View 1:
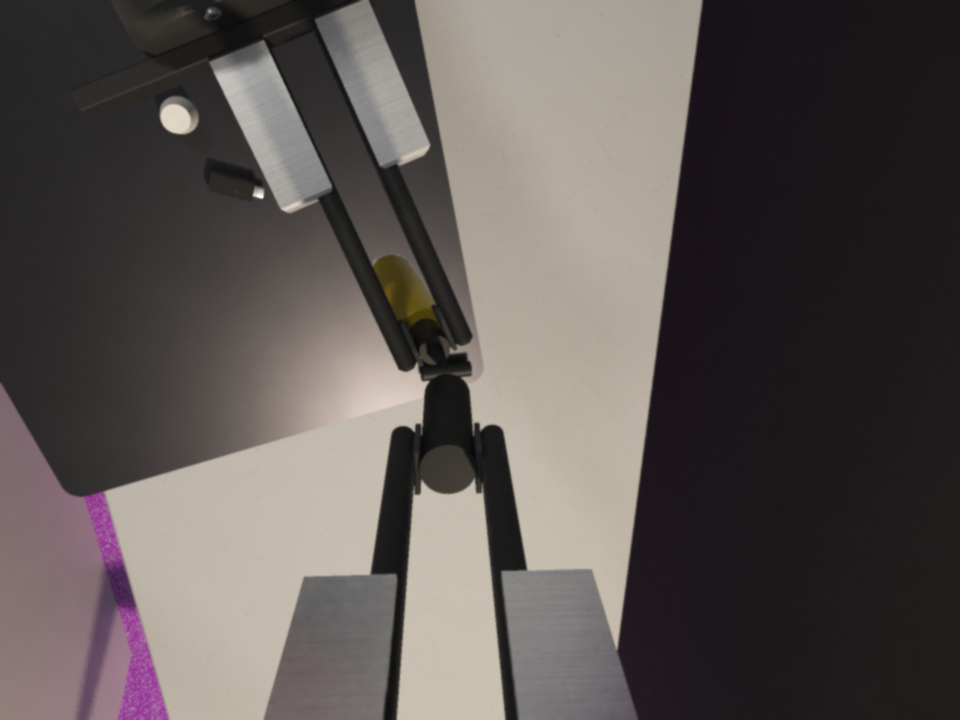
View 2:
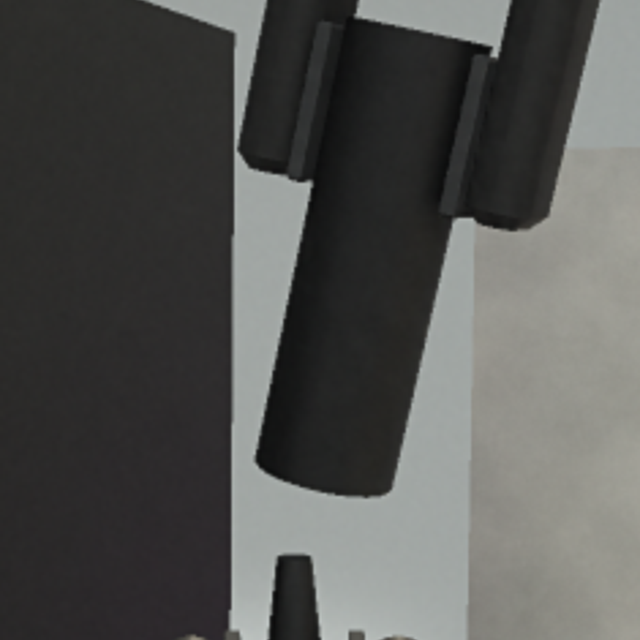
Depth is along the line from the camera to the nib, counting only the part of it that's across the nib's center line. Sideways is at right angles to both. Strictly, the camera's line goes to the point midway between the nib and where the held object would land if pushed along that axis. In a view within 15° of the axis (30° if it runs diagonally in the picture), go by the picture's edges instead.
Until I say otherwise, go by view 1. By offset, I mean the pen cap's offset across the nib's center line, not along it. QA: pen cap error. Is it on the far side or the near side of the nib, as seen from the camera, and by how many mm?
Far side, 7.0 mm

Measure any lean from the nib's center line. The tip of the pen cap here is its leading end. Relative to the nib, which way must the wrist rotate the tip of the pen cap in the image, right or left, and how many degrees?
Left, 11 degrees

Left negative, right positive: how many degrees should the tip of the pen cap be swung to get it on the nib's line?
-11°

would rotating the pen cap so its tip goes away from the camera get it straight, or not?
no

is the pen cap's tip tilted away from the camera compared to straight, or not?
yes

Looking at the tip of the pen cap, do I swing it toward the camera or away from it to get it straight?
Toward
